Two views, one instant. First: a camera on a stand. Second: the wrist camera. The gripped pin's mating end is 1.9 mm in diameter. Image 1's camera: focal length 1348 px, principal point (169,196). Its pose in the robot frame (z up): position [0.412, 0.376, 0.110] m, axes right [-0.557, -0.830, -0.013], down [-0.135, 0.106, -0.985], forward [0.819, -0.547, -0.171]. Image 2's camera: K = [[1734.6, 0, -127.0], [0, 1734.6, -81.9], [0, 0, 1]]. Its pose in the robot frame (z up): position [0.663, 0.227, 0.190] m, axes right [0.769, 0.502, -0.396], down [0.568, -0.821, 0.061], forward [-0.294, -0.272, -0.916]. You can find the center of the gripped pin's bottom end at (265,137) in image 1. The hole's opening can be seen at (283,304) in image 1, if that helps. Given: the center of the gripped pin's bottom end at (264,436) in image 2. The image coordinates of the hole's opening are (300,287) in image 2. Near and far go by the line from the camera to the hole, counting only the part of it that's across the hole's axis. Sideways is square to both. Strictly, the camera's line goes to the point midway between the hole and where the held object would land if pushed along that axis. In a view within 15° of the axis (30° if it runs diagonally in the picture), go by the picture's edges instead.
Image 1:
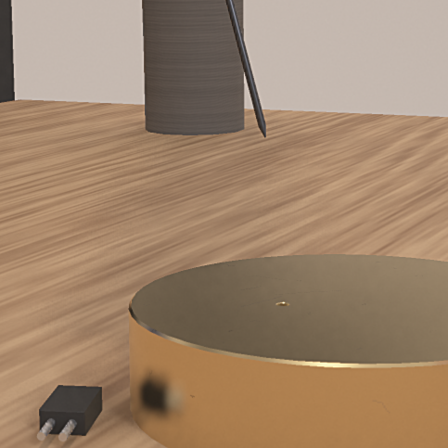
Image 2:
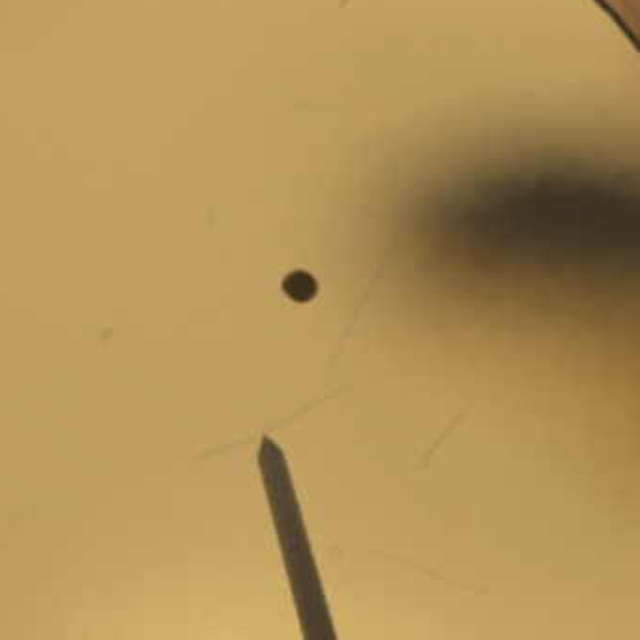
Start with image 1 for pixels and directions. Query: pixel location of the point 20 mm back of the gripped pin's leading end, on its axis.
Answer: (244,59)
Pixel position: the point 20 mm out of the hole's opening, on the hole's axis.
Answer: (283,224)
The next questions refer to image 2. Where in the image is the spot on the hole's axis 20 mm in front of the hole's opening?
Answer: (259,348)
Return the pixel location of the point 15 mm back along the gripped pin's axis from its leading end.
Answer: (298,557)
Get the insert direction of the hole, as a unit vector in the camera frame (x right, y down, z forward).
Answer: [0.40, -0.06, 0.92]
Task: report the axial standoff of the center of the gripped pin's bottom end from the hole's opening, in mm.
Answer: 41.2
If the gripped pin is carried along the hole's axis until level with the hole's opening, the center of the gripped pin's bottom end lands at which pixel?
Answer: (348,288)
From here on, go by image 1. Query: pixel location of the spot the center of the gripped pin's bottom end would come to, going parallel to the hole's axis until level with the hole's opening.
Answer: (265,303)
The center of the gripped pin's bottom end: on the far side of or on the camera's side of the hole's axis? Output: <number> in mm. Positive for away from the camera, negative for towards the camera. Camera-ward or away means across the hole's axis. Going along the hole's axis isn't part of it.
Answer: 1.0
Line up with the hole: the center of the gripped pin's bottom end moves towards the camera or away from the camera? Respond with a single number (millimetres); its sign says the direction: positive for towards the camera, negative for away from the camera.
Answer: 1.0
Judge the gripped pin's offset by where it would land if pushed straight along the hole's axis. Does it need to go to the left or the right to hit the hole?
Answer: right
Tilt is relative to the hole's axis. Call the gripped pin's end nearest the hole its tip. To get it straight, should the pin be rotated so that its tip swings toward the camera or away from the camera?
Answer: Away from the camera
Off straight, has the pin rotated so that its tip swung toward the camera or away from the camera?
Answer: Toward the camera
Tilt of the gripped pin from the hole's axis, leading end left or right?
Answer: right
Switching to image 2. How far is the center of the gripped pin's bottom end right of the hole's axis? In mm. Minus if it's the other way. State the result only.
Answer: 3.7
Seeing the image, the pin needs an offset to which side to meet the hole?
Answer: The left
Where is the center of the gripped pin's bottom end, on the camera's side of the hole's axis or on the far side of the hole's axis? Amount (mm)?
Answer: 2.5 mm to the camera's side
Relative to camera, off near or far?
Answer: Near
